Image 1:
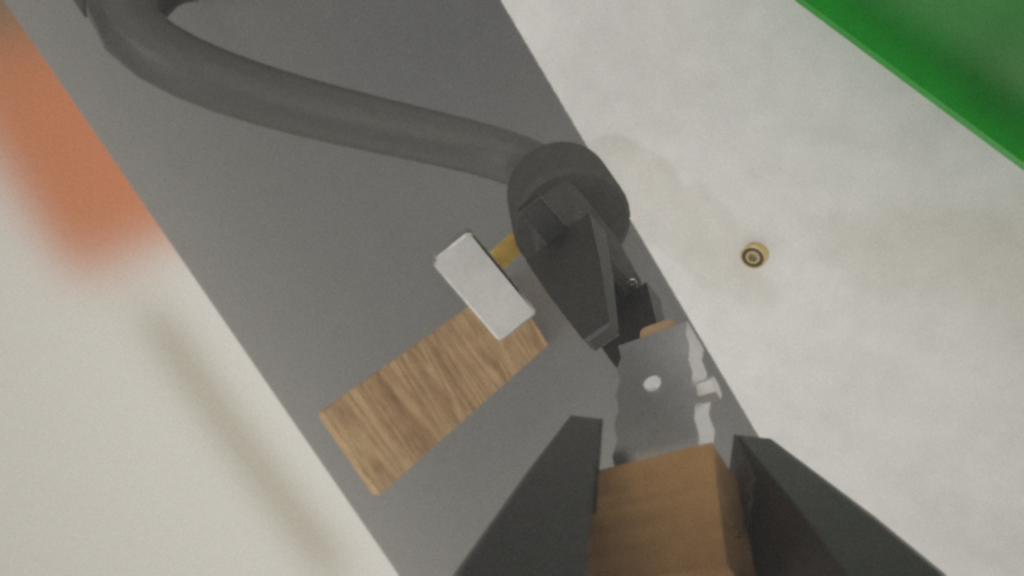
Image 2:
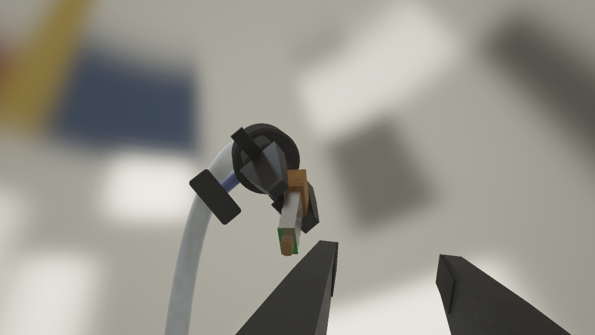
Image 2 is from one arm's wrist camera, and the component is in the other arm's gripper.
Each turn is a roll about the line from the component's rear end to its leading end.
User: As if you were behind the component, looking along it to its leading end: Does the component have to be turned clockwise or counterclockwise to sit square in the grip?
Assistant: Clockwise
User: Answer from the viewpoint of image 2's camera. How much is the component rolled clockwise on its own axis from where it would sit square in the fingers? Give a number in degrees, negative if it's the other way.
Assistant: +32
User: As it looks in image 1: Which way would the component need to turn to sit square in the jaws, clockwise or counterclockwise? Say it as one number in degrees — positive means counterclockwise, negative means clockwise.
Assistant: -32
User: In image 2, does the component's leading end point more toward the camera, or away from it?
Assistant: Toward
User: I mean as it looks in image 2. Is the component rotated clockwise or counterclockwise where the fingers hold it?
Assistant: Clockwise
